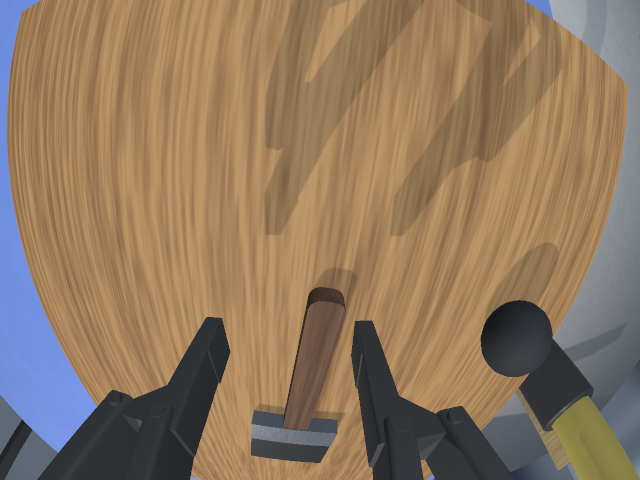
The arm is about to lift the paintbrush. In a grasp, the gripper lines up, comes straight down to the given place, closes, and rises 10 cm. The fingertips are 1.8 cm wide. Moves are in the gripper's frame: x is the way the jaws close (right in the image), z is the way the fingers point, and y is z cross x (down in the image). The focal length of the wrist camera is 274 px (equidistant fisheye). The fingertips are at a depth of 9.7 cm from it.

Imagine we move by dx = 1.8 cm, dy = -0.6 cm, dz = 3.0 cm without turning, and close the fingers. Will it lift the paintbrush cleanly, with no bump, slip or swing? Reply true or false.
false

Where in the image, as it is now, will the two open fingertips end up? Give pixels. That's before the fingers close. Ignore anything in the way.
(279, 283) and (384, 282)

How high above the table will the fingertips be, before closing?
0.8 cm

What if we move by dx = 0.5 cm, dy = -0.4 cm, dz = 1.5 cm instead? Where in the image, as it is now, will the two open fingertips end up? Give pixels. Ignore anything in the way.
(246, 304) and (361, 306)

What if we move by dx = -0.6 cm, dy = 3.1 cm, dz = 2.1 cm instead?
(236, 352) and (331, 356)
